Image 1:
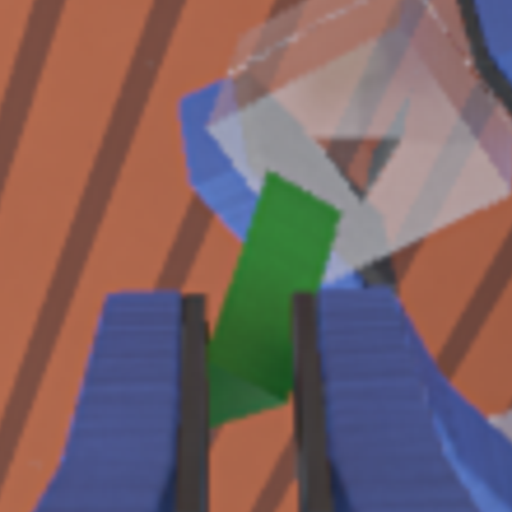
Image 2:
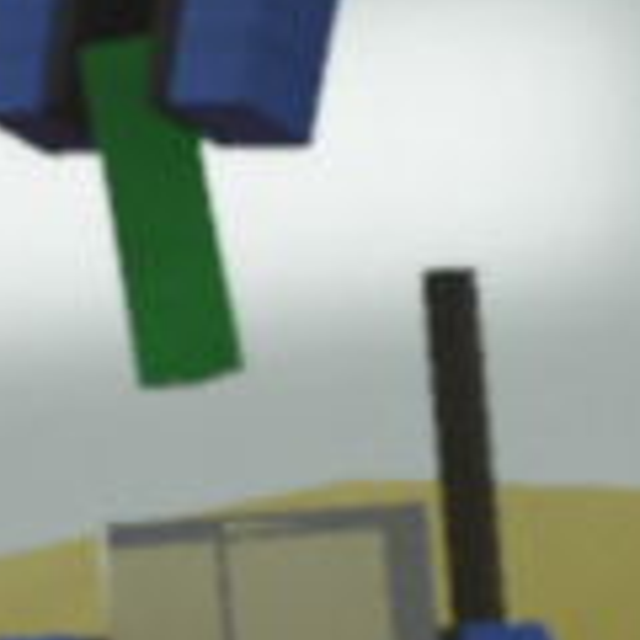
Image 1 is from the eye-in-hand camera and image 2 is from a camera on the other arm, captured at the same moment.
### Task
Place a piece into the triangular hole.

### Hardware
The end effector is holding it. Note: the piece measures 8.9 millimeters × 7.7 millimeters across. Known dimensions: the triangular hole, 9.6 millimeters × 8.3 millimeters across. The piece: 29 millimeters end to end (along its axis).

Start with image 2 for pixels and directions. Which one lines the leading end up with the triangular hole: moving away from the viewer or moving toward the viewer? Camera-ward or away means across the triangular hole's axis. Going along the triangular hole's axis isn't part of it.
Toward
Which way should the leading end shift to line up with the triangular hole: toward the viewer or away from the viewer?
Toward
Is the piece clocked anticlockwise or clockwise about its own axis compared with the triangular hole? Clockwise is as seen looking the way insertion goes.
Clockwise
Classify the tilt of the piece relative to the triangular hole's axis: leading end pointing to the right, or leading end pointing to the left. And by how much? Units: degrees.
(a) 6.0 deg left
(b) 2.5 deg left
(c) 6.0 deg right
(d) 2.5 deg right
c
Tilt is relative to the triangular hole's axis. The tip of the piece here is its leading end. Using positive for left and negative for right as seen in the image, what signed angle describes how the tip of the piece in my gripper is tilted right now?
-6.0°
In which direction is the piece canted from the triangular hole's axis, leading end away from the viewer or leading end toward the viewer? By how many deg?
Away, 4.2 deg
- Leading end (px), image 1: (293, 205)
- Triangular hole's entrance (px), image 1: (359, 160)
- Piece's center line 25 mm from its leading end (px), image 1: (243, 367)
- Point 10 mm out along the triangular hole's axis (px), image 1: (349, 207)
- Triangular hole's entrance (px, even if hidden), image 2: (253, 526)
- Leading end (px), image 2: (191, 381)
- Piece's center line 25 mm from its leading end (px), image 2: (139, 93)
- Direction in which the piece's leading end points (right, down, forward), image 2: [0.19, 0.98, -0.06]
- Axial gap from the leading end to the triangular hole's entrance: 12.9 mm
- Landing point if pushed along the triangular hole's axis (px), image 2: (203, 535)
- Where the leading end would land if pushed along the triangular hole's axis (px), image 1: (309, 144)
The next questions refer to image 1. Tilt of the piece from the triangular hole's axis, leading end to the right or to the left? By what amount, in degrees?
Right, 2.0 deg
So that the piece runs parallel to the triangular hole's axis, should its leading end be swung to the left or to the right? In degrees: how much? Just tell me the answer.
Left, 2.0 deg
